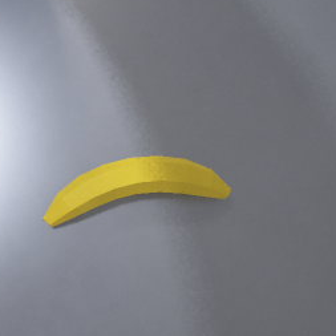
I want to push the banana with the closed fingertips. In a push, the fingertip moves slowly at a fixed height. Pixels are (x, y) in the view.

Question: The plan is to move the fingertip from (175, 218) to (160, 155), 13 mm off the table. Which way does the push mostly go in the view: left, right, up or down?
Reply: up

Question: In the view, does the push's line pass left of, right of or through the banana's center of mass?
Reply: Right of it

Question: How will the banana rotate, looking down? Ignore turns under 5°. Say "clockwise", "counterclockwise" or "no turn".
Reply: counterclockwise
